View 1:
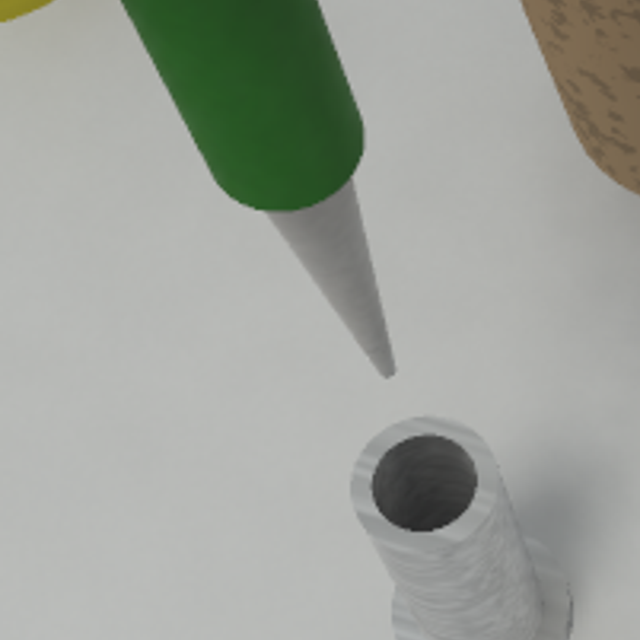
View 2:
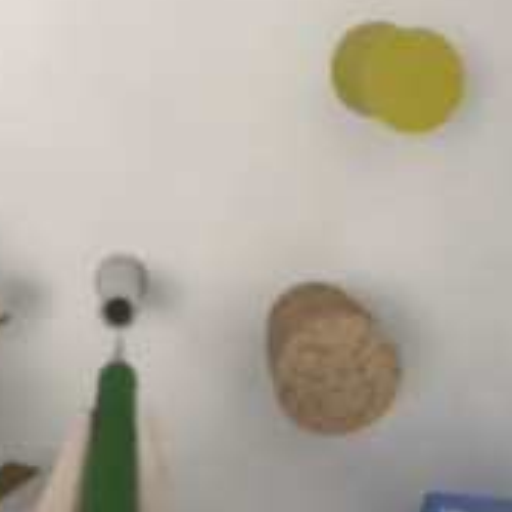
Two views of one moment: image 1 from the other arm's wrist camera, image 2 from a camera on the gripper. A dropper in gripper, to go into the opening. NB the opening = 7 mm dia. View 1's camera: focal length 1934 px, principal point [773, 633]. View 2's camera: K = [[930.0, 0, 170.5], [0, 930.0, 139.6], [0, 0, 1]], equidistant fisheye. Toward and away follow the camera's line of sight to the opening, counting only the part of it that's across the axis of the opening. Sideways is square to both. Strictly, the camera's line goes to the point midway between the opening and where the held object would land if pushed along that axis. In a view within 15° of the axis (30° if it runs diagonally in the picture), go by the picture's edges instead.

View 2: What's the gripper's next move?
It's lined up and straight, so push it straight in.
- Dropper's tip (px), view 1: [387, 370]
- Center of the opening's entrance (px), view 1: [424, 483]
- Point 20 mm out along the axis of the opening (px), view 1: [358, 337]
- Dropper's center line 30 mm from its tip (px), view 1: [246, 54]
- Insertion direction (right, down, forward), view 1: [0.02, 0.34, 0.94]
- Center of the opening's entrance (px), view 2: [119, 311]
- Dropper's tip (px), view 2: [119, 337]
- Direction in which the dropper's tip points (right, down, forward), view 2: [-0.03, -0.14, 0.99]
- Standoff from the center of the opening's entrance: 15.1 mm
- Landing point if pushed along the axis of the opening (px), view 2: [121, 314]
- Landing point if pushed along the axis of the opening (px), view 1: [434, 476]
